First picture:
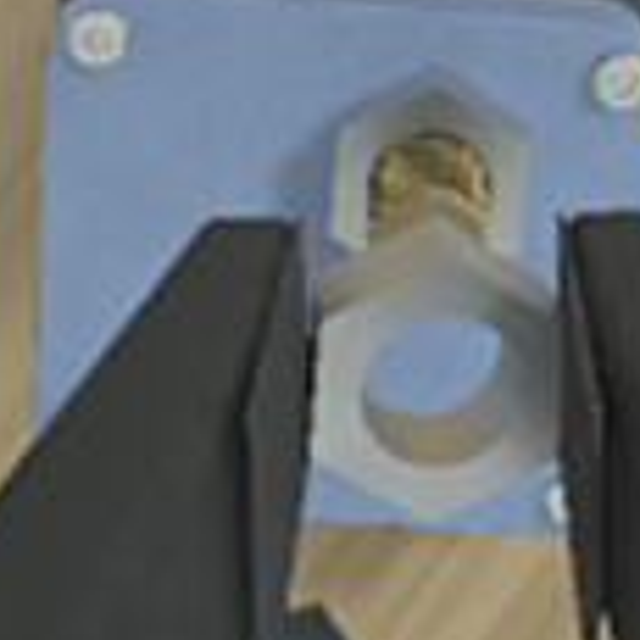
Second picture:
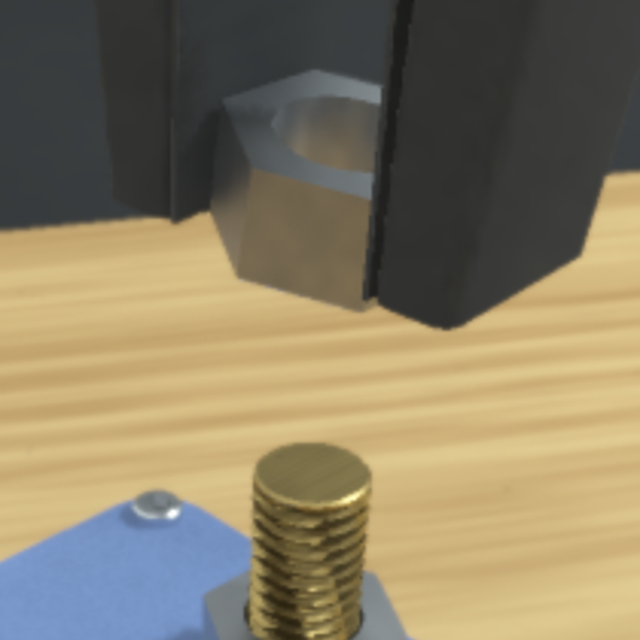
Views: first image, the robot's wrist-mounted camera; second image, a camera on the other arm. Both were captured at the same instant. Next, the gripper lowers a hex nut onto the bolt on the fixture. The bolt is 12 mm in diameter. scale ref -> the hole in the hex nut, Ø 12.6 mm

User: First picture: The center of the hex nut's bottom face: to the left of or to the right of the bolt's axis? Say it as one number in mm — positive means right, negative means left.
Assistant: -0.1

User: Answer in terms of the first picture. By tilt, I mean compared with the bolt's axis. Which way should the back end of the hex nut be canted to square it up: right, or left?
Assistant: It should be canted left.

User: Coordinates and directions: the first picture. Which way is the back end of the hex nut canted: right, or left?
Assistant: It's canted right.
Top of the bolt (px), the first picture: [428, 248]
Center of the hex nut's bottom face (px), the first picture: [424, 342]
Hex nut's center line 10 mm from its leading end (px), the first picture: [440, 391]
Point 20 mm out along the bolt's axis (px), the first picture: [425, 328]
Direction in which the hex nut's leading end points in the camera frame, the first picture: [-0.16, -0.25, 0.95]
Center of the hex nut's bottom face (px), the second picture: [327, 243]
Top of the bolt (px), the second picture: [313, 471]
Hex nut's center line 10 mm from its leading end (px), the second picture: [347, 135]
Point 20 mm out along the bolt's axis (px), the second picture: [325, 279]
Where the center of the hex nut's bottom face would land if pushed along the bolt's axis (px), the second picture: [312, 471]
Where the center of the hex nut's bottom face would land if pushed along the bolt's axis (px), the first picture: [427, 248]
